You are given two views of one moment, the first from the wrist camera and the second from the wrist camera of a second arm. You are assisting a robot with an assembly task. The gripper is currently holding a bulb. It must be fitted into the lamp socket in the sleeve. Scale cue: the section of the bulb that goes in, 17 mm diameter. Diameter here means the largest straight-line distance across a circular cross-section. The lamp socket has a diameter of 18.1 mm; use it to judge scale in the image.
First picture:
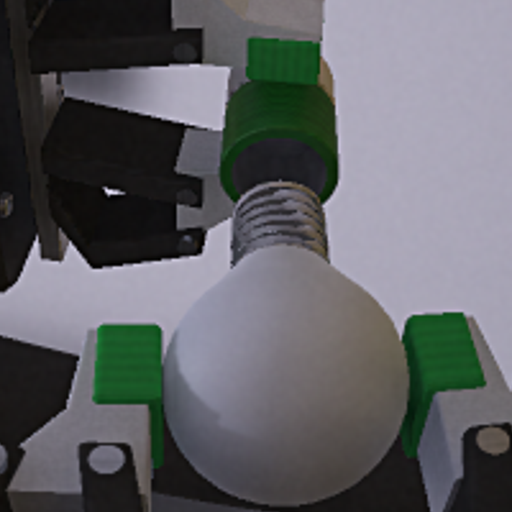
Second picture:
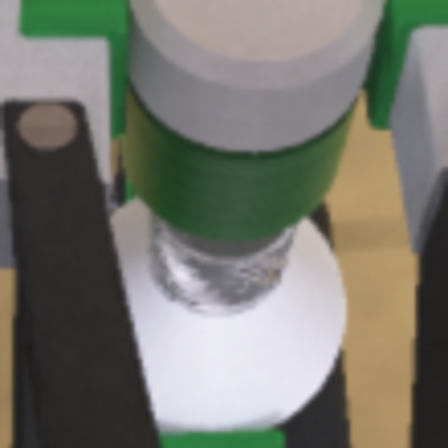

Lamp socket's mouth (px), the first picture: [279, 175]
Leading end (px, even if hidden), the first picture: [278, 214]
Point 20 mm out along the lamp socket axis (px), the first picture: [277, 248]
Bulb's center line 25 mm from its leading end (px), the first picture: [282, 317]
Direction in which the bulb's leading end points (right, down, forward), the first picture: [0.05, -0.52, 0.85]
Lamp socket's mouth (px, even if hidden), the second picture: [230, 147]
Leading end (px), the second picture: [227, 196]
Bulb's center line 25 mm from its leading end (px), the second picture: [212, 276]
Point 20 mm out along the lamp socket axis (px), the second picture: [217, 228]
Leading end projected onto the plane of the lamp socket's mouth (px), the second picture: [235, 147]
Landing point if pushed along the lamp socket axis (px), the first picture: [279, 173]
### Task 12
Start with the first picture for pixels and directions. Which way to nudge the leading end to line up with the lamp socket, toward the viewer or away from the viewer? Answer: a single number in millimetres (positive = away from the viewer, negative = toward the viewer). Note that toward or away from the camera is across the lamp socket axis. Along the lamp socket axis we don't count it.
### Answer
0.5
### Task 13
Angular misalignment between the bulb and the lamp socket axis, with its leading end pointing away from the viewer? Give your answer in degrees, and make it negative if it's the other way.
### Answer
0.3
